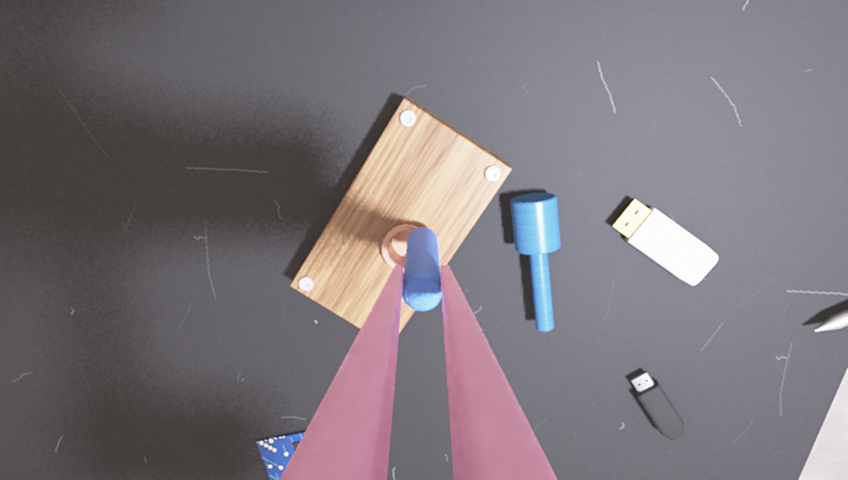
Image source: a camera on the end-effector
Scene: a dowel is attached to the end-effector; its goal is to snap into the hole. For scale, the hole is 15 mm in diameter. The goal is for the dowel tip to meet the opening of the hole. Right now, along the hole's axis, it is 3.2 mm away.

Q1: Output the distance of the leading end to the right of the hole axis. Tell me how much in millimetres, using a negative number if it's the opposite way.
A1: 5
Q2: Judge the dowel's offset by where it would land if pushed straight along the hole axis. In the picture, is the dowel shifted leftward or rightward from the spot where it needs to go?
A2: It's shifted rightward.
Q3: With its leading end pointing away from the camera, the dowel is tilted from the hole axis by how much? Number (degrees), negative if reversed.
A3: 1
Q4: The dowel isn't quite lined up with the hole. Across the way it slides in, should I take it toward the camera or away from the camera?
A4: away
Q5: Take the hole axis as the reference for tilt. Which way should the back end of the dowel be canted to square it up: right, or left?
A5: It should be canted left.
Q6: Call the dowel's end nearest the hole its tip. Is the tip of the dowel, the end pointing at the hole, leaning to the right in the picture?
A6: No
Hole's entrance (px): [406, 249]
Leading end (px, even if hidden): [422, 241]
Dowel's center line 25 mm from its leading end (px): [422, 259]
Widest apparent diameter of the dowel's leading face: 26 px
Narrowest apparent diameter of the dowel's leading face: 25 px
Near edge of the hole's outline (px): [411, 232]
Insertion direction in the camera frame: [0.07, -0.27, 0.96]
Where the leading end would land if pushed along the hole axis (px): [422, 239]
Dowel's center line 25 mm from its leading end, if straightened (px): [417, 259]
